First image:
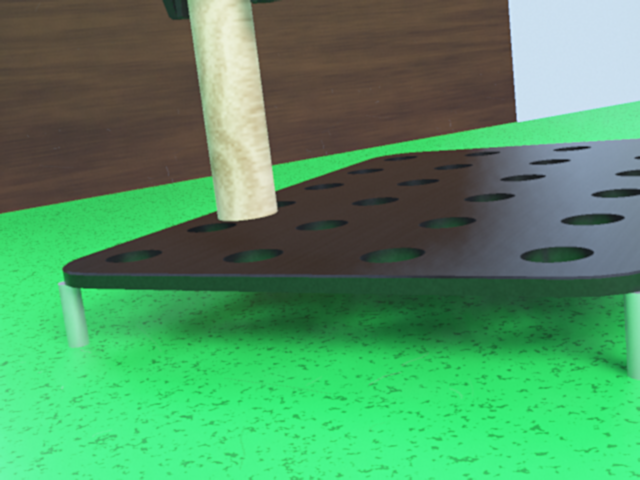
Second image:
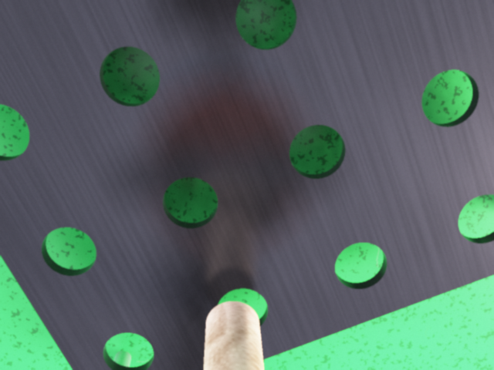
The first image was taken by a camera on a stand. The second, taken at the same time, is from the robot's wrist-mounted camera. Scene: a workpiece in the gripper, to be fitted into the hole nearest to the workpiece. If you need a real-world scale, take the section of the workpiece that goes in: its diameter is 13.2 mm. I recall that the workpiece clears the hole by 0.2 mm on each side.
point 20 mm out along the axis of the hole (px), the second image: (245, 358)
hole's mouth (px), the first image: (253, 255)
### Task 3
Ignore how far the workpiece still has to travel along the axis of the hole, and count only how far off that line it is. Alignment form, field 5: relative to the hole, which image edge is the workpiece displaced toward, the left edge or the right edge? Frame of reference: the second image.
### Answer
Left edge
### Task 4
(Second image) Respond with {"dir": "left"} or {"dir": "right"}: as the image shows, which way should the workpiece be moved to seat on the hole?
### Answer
{"dir": "right"}
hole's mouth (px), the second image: (242, 311)
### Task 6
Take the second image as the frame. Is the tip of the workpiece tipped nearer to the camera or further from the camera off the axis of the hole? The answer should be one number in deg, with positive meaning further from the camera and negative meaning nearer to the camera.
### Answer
0
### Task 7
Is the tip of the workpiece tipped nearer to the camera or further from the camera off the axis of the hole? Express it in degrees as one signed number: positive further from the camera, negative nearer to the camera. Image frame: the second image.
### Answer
0
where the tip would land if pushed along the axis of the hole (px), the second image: (232, 305)
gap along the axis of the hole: 9 mm
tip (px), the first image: (247, 214)
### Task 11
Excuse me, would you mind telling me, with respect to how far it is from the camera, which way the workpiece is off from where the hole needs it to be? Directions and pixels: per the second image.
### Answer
Too near the camera
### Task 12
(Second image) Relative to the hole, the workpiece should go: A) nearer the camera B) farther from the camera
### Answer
B
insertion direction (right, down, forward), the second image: [-0.04, -0.33, 0.94]
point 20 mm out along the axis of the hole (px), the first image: (241, 165)
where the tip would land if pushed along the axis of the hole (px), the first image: (252, 252)
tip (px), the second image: (232, 324)
